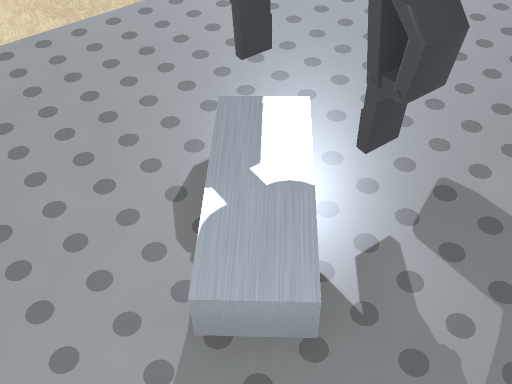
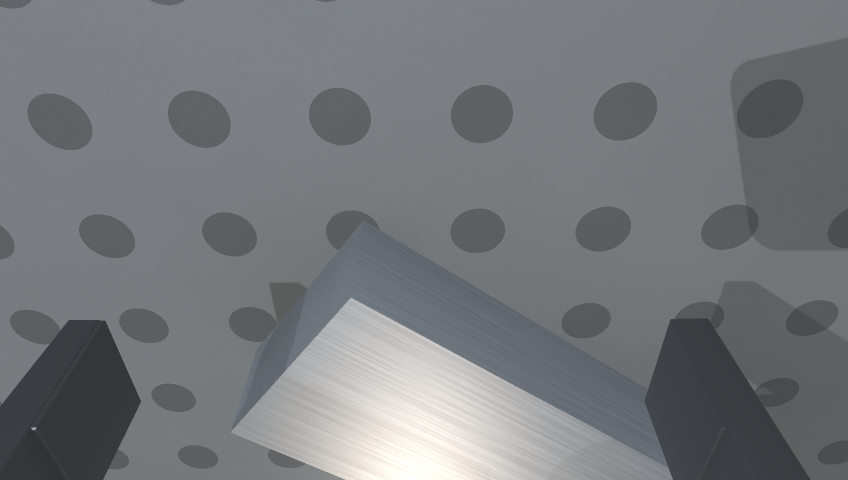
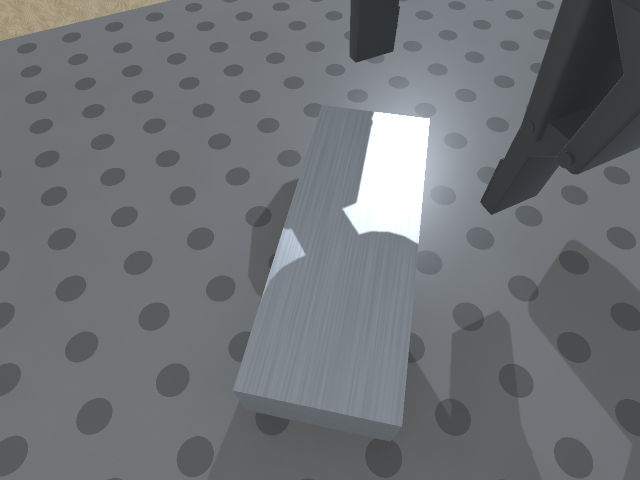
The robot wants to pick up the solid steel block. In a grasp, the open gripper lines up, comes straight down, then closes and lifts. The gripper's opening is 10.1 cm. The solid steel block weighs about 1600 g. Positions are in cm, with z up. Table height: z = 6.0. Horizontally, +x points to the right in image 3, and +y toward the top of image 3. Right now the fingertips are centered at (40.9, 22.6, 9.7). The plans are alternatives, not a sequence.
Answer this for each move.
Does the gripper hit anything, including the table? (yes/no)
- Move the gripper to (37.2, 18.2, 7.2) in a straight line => yes
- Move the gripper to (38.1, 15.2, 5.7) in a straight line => yes
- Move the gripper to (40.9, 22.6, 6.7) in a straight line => no
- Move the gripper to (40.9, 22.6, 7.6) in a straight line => no
